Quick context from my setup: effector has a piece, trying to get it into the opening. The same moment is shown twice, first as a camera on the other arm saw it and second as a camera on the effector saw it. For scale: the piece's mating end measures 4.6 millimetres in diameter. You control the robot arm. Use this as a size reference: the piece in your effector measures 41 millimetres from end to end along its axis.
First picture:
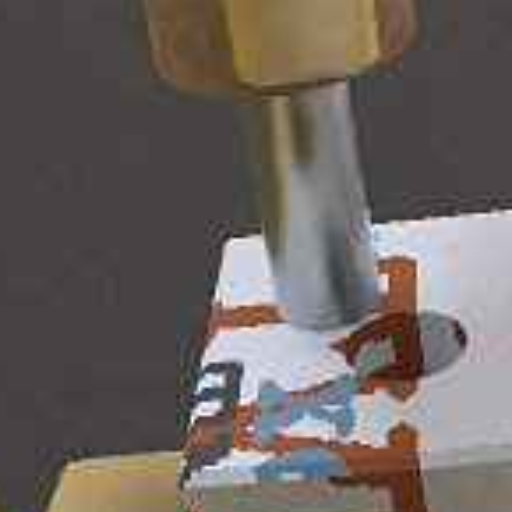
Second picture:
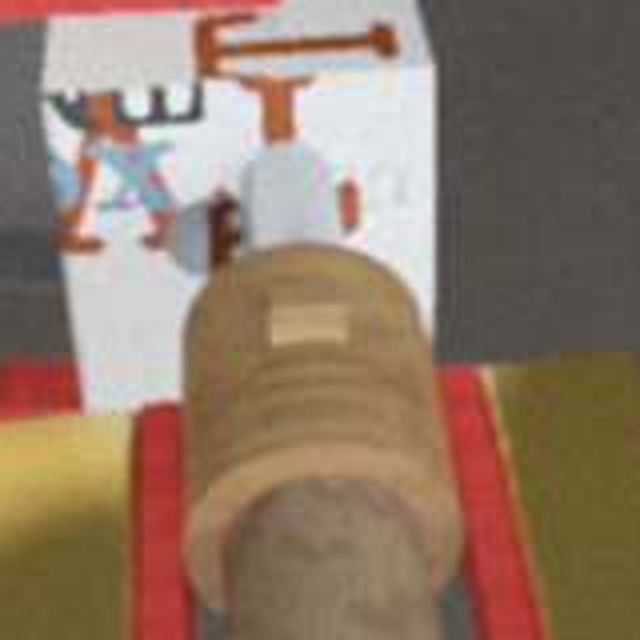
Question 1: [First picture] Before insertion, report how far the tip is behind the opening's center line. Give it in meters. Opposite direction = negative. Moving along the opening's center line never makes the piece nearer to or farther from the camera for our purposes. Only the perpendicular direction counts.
0.004
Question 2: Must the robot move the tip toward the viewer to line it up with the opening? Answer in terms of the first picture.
yes
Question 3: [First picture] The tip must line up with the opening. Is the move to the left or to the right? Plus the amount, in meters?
0.003 m right
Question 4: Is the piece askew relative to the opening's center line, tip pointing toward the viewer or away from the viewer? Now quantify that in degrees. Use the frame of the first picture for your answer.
0°
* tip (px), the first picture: (329, 303)
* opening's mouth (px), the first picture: (405, 344)
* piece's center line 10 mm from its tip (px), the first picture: (293, 94)
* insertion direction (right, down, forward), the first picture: [0.10, 0.91, 0.41]
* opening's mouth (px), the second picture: (216, 239)
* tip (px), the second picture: (286, 180)
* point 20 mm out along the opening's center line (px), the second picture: (231, 526)
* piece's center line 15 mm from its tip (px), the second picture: (306, 380)
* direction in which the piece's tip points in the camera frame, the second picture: [-0.03, -0.46, 0.89]
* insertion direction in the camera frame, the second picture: [-0.04, -0.46, 0.89]
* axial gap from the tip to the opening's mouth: 0.000 m
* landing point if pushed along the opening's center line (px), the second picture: (286, 178)
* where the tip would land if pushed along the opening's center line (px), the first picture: (329, 305)
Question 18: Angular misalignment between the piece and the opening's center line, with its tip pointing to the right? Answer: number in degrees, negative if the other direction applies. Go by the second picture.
0
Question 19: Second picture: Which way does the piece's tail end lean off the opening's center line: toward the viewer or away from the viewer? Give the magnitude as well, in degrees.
0°
